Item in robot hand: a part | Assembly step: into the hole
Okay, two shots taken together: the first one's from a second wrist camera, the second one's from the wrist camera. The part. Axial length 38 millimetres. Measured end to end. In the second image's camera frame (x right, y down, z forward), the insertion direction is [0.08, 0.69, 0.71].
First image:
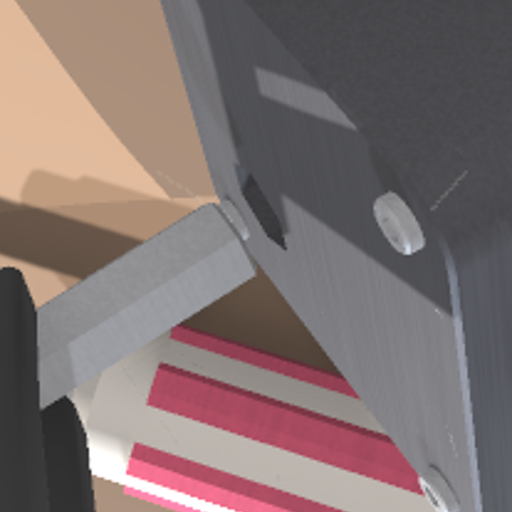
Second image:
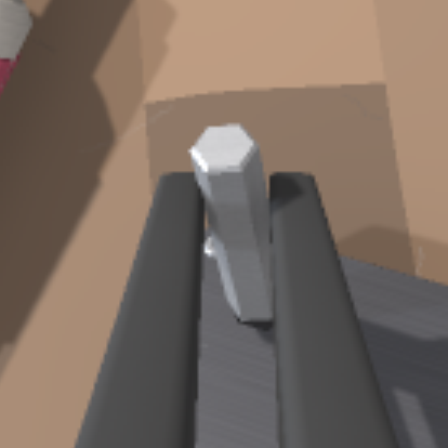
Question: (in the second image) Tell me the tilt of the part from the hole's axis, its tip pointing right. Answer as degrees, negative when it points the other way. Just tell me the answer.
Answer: 3

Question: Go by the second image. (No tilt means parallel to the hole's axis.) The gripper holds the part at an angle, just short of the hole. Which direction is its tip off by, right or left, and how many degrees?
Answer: Right, 3 degrees

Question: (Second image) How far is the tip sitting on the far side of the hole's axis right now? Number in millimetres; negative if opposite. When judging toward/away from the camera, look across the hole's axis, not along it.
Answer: -1.4

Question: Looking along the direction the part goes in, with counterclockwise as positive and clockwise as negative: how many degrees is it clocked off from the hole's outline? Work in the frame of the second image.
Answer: 22°

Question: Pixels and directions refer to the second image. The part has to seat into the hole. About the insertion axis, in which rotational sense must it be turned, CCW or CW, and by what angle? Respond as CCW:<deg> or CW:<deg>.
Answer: CW:22
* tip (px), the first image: (233, 236)
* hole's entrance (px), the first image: (259, 206)
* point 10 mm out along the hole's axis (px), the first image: (170, 256)
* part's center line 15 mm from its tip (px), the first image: (101, 319)
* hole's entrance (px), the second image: (261, 304)
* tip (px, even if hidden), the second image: (256, 299)
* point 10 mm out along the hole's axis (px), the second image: (257, 269)
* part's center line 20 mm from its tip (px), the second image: (241, 225)
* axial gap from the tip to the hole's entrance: 3.8 mm
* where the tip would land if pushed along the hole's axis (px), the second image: (258, 312)
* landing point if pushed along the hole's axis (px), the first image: (268, 217)

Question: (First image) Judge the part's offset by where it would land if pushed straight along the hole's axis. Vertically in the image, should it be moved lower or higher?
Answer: Higher

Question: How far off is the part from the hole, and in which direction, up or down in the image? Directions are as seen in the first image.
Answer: 1.3 mm down
